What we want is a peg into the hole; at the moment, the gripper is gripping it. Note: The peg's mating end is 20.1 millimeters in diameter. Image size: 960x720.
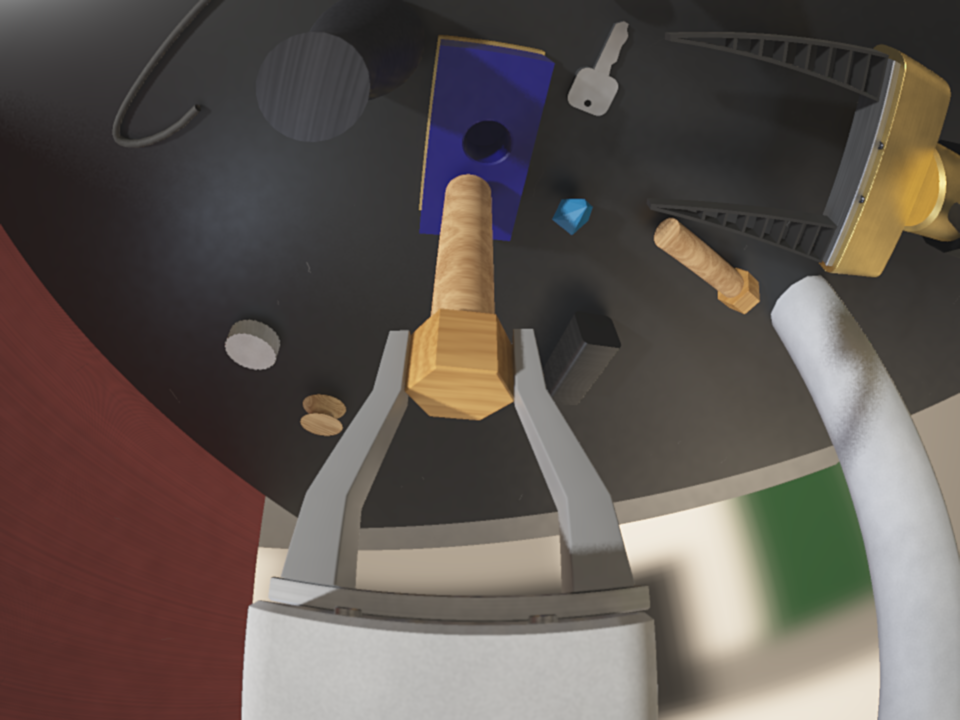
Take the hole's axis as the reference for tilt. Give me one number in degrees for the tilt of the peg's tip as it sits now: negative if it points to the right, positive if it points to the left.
-5°
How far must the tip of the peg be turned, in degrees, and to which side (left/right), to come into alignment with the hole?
5 degrees, left
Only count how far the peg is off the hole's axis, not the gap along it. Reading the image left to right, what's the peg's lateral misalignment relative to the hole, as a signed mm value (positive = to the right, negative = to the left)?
-12.0 mm
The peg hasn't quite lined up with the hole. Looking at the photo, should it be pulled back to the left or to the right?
It should be pulled back to the right.
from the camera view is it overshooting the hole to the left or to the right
to the left
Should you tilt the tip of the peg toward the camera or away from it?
away
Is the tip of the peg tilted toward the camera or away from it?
toward
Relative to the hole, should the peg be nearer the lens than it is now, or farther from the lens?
Nearer
